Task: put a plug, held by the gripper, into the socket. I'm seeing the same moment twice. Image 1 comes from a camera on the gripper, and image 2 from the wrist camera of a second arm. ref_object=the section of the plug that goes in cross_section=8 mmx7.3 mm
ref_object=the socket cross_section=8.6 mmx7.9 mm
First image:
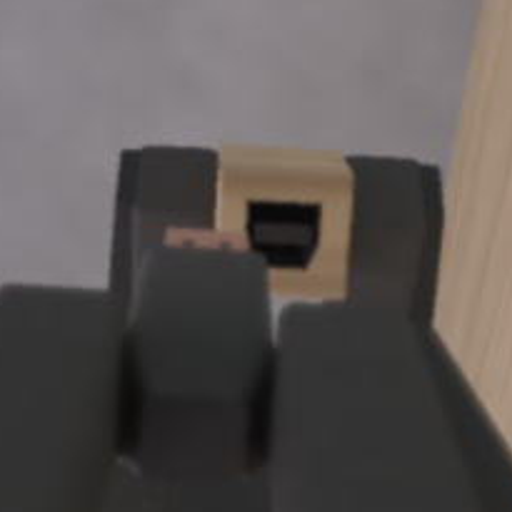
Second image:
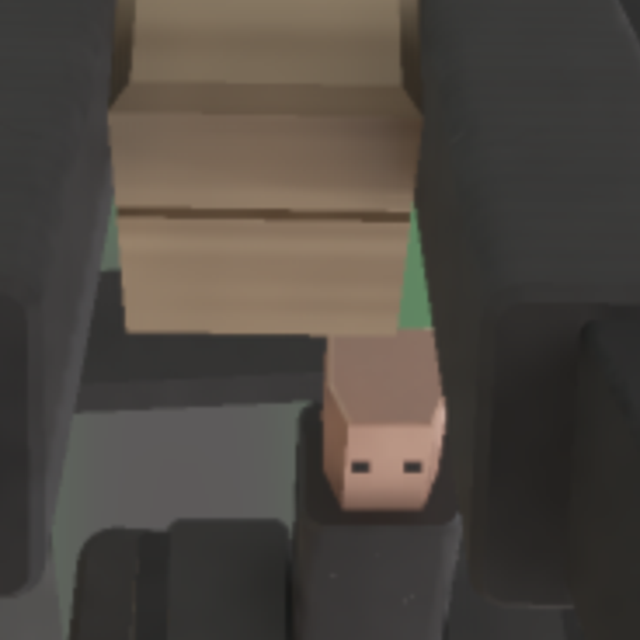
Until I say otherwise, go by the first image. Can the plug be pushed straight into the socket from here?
Not yet. Swing the plug's tail end 4 degrees toward the top of the picture, pivoting on its tip. Shift the plug 8.5 mm right and 0.7 mm toward the bottom of the picture. Then guide it straight in.
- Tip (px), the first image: (205, 264)
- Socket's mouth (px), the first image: (282, 235)
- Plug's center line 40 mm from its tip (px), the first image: (195, 407)
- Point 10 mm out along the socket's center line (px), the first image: (286, 252)
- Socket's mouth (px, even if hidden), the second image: (263, 224)
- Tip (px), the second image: (389, 374)
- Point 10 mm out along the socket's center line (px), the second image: (261, 305)
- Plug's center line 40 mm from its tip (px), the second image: (362, 630)
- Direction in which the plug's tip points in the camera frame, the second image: [0.02, -0.71, -0.71]
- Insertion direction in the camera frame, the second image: [0.02, -0.66, -0.75]
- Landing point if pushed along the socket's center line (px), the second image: (407, 223)
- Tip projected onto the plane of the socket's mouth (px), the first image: (207, 229)
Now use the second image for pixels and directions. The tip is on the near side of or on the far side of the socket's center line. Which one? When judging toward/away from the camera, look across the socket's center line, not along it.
Far side
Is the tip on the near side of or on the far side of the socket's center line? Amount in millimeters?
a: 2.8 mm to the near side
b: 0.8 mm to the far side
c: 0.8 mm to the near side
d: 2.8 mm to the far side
b
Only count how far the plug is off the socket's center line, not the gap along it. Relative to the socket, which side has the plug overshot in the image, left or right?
Right
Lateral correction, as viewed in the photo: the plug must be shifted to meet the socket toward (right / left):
Left
